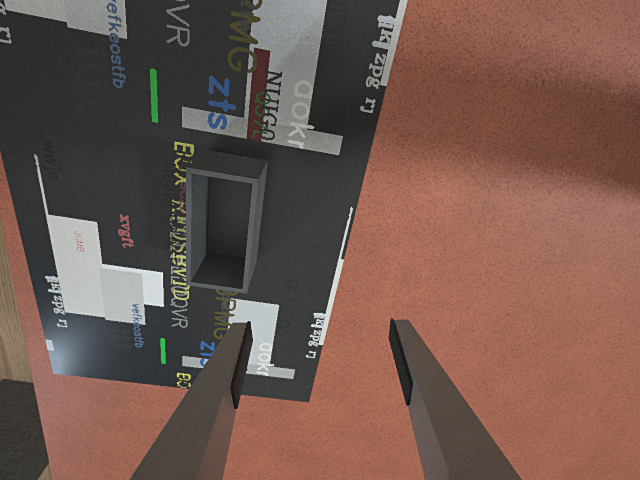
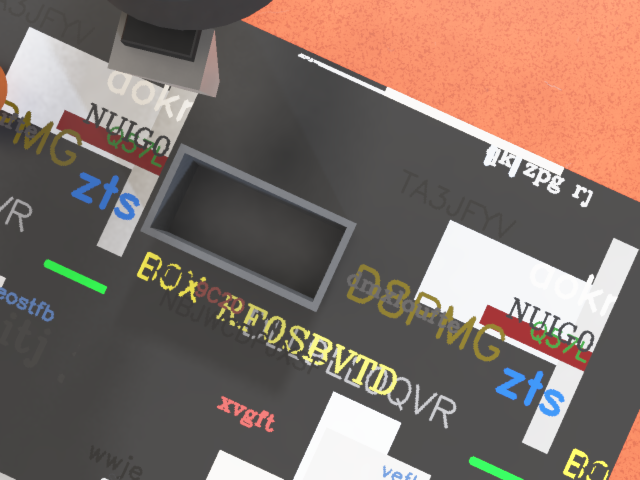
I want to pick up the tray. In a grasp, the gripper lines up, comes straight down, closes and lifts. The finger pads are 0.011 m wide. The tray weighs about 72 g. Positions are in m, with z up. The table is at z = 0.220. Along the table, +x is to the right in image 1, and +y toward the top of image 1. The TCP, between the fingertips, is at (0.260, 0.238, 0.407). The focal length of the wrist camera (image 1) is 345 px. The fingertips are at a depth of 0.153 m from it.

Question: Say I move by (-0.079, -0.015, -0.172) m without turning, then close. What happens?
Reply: It's held firmly, and lifts cleanly.

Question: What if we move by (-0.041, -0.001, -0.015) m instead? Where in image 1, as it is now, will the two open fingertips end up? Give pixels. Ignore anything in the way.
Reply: (172, 311) and (299, 309)

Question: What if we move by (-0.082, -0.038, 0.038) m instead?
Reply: (37, 471) and (192, 468)
